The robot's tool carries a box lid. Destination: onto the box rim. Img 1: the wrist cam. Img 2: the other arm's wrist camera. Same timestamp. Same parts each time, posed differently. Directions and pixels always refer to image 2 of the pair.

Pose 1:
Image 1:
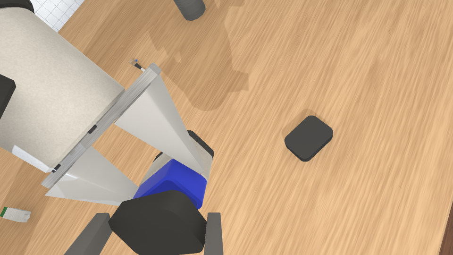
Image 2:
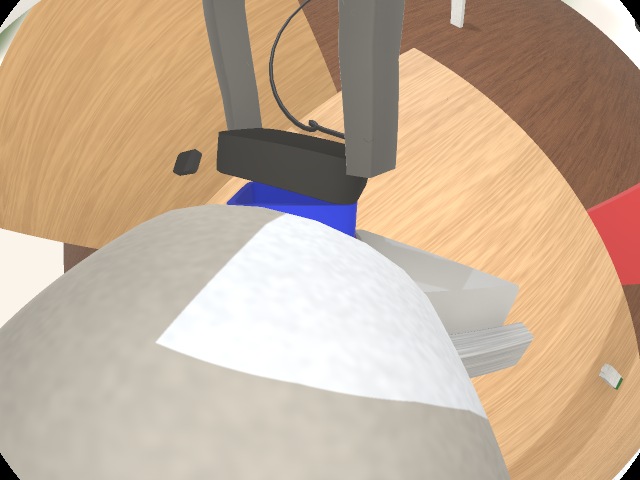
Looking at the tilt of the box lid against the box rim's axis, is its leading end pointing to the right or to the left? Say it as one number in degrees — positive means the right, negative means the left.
-11
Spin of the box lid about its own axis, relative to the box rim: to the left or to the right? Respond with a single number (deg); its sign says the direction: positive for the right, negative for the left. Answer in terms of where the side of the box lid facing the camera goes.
-16

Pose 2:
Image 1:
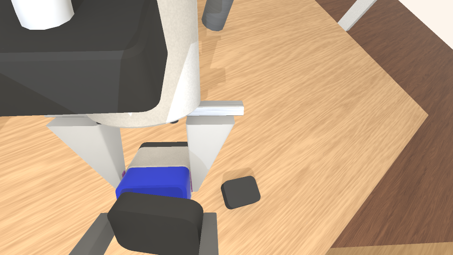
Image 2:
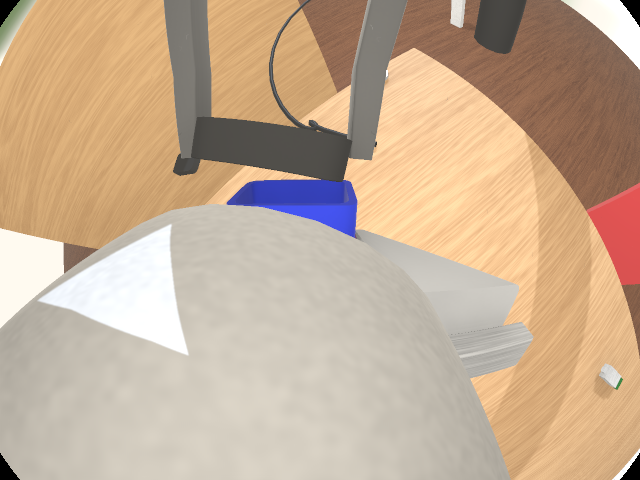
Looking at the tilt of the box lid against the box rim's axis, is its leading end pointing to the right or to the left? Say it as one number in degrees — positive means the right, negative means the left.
-14
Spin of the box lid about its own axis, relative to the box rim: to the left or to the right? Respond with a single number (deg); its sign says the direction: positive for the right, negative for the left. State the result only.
1

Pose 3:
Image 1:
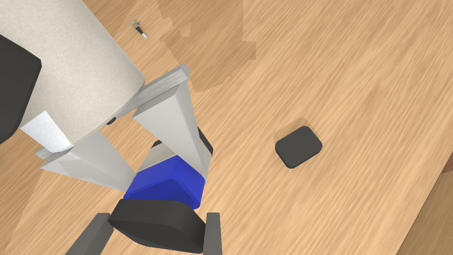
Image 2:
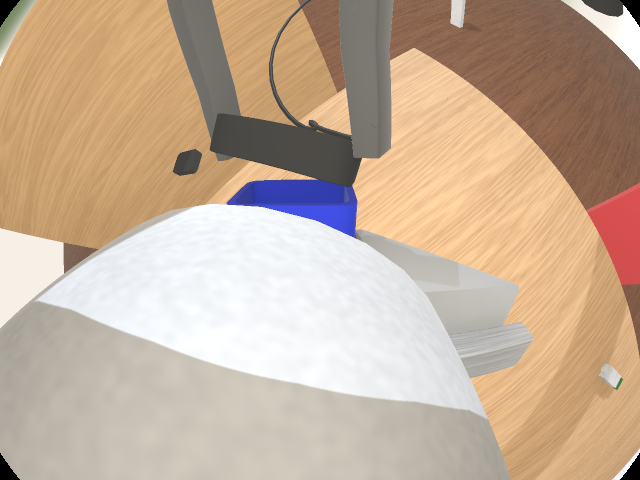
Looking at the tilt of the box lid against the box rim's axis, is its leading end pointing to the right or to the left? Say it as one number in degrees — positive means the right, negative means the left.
-17
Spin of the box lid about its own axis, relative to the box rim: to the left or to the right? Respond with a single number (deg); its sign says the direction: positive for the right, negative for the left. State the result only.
-11

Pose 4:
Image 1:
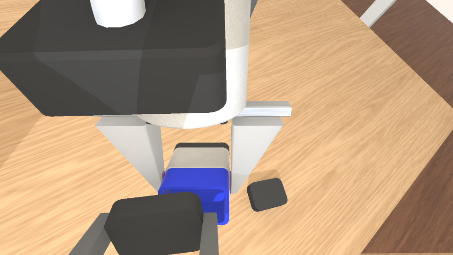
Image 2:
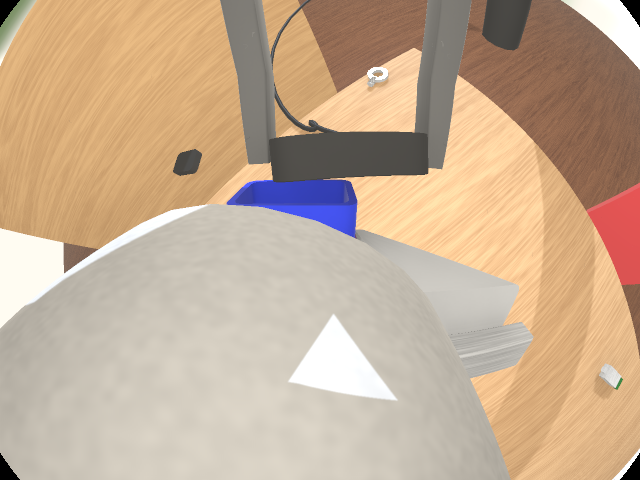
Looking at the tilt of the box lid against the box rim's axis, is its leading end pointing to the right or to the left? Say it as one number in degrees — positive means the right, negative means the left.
4
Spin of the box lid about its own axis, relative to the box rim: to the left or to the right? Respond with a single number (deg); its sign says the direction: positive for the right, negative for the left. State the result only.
5

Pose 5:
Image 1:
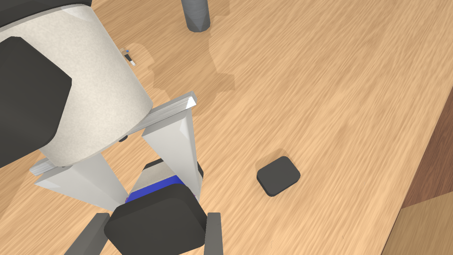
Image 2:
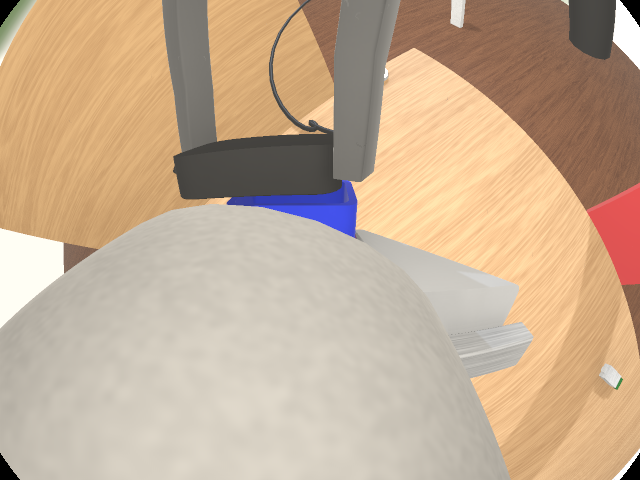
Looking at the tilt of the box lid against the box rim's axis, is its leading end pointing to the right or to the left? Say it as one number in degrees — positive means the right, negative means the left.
0
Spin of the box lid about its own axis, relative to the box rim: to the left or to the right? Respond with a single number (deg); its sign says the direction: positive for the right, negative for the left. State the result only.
0
